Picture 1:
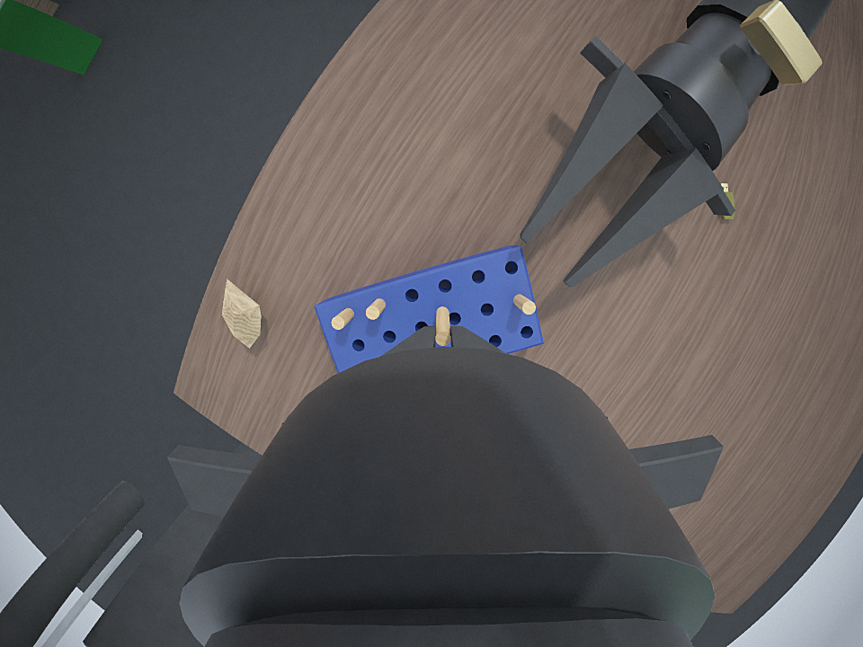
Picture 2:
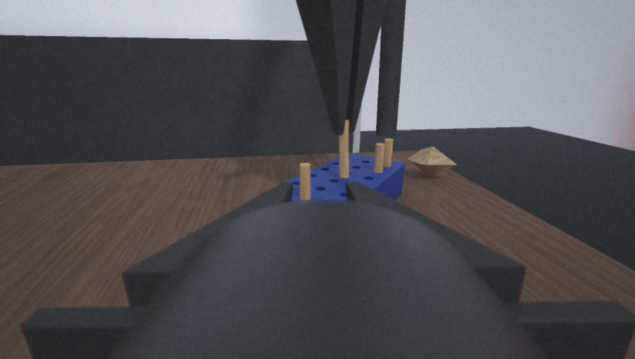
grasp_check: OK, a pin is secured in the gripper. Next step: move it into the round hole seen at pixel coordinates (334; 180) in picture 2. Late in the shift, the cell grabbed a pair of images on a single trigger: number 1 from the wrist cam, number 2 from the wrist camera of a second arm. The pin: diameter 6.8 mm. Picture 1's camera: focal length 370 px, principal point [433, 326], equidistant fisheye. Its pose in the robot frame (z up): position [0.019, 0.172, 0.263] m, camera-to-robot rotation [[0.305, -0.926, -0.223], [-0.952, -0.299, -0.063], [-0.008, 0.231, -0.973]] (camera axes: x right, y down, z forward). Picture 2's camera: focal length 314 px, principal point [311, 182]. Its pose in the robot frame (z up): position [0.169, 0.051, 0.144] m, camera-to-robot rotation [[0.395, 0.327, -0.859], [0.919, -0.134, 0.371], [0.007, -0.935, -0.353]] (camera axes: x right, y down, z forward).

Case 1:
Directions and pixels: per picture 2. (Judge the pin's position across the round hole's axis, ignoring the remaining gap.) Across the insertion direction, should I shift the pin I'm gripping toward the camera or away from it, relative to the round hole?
I should shift it toward the camera.
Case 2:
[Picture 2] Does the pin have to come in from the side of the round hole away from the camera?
Yes
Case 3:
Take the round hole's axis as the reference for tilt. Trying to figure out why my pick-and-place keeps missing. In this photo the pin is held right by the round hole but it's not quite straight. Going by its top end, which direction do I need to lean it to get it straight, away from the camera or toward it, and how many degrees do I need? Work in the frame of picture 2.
Toward the camera, 3.7°
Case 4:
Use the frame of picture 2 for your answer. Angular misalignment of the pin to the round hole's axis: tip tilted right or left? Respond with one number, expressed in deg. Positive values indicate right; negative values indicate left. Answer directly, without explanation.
3.2
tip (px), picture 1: [442, 312]
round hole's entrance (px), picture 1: [454, 318]
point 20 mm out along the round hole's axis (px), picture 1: [456, 327]
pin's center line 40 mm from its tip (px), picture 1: [443, 338]
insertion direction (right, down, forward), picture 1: [0.01, -0.23, 0.97]
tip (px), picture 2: [344, 176]
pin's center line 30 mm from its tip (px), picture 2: [343, 135]
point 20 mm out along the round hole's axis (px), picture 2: [334, 153]
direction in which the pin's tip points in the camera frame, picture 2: [0.04, 0.96, 0.29]
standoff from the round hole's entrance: 2.5 mm
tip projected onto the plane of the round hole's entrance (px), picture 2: [344, 180]
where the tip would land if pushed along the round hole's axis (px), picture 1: [442, 311]
